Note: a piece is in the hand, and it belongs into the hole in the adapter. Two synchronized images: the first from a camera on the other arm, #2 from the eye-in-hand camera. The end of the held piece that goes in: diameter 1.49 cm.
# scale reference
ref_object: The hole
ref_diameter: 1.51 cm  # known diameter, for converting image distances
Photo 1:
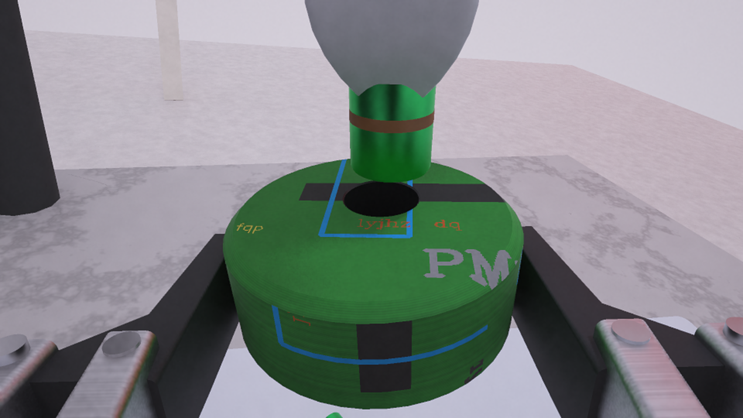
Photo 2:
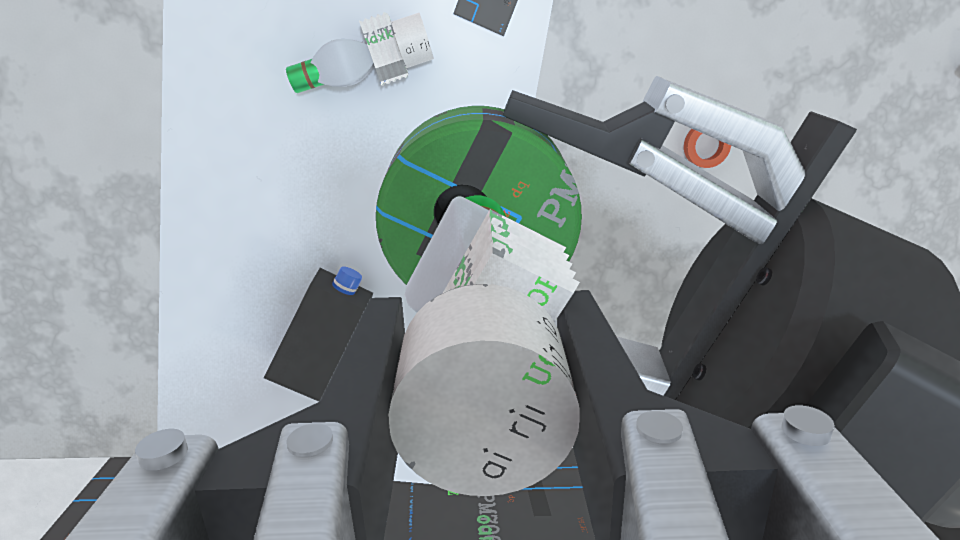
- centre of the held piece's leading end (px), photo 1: [390, 166]
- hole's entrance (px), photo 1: [381, 197]
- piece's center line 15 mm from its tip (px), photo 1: [392, 85]
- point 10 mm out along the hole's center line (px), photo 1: [380, 151]
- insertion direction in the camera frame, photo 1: [0.03, 0.87, 0.50]
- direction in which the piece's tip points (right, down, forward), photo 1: [0.00, 0.87, 0.48]
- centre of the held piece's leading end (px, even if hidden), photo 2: [477, 222]
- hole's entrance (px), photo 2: [462, 212]
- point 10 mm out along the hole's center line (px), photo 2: [462, 226]
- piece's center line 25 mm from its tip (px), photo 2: [478, 261]
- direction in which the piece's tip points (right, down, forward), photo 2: [-0.02, -0.41, 0.91]
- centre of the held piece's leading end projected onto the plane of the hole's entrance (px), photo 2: [476, 211]
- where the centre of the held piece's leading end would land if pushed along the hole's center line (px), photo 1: [390, 204]
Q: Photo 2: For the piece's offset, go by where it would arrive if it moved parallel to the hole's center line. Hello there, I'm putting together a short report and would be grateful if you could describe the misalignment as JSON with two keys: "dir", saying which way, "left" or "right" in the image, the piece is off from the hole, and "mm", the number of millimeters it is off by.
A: {"dir": "right", "mm": 4}
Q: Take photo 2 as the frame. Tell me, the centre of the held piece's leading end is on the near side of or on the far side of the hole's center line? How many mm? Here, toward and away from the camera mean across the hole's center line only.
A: 0 mm
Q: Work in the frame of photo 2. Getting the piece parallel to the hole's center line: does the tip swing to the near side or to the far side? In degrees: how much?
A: 2° to the near side
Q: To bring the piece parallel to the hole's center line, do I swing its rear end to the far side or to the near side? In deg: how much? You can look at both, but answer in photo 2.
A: 2° to the far side
